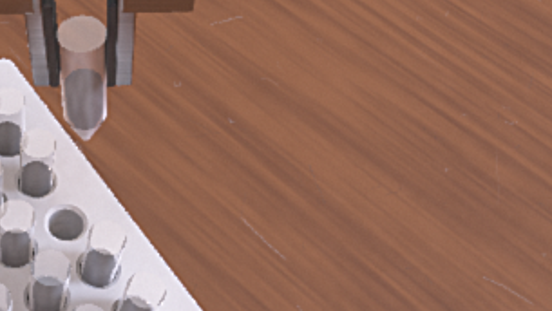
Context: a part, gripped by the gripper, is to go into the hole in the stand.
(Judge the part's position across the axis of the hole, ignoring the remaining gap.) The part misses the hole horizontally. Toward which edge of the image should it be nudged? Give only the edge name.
left
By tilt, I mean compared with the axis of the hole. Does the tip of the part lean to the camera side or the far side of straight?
It leans to the far side, by 2°.
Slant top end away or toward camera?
away
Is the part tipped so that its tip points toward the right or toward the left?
Its tip points toward the right.
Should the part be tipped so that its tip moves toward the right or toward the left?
Its tip should move toward the left.
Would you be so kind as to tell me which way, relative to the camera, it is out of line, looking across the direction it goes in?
Away from the camera
